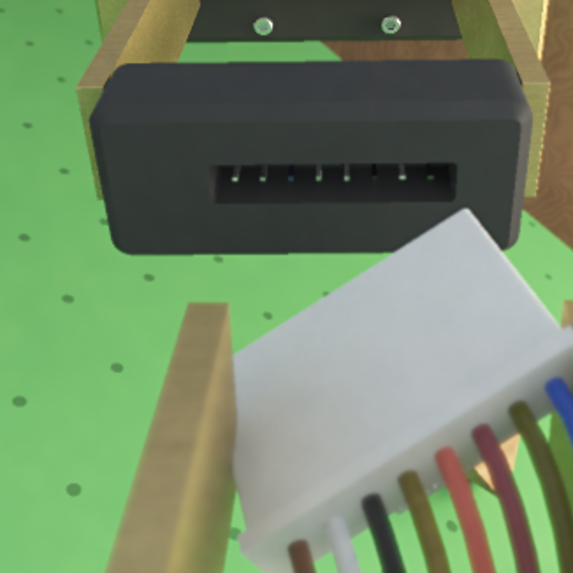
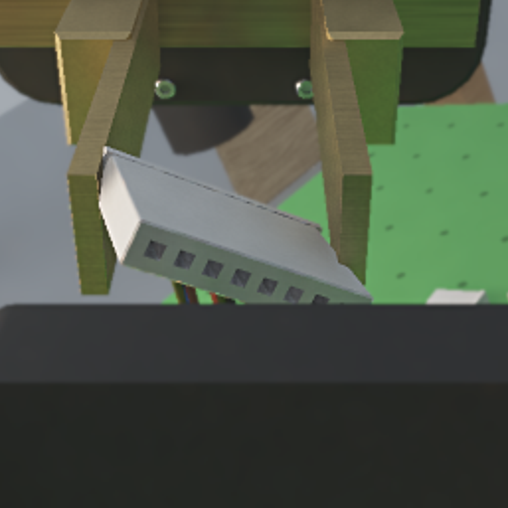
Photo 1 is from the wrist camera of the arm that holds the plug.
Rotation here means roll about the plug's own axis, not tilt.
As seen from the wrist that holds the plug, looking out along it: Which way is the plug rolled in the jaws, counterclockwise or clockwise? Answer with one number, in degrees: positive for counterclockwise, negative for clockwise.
27

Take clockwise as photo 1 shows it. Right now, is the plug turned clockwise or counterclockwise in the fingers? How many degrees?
27° counterclockwise

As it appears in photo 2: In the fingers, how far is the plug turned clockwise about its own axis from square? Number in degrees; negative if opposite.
27

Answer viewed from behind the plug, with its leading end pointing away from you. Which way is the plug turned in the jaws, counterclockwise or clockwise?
counterclockwise
